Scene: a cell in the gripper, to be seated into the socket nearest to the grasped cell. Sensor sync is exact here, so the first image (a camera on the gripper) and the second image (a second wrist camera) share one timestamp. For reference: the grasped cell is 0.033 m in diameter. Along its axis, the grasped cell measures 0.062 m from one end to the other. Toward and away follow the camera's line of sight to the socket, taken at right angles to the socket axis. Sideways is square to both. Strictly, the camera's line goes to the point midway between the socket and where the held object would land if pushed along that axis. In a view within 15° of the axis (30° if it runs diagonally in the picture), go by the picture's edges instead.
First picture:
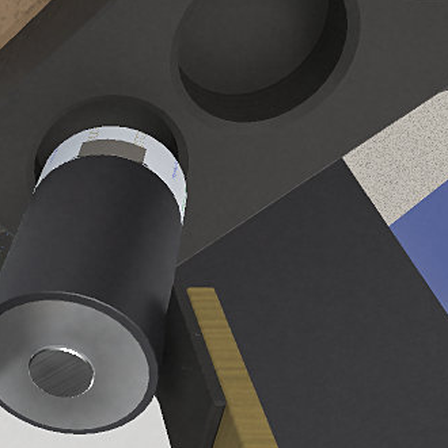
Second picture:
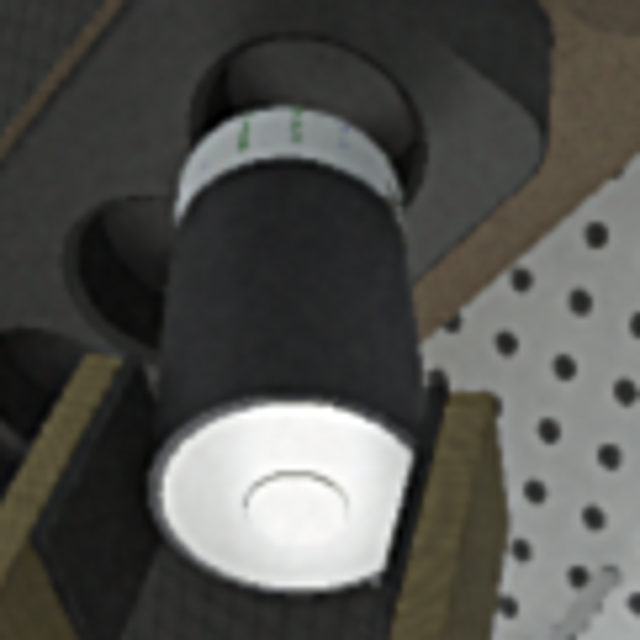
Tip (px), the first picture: (111, 194)
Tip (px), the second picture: (289, 204)
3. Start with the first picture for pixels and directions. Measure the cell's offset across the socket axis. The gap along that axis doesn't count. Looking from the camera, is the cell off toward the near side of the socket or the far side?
Near side
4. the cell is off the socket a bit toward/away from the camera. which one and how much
toward, 2.0 mm
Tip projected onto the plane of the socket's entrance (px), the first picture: (107, 164)
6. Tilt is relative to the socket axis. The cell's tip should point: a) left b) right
a
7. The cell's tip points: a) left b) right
b
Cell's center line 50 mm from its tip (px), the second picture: (293, 436)
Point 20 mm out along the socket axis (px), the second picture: (280, 216)
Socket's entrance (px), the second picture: (306, 143)
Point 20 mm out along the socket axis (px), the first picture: (110, 216)
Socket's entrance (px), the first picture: (106, 172)
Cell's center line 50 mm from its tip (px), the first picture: (72, 330)
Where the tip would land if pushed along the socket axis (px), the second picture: (306, 154)
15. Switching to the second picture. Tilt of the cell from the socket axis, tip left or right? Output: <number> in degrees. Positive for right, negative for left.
-10
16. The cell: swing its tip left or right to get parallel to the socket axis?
Right
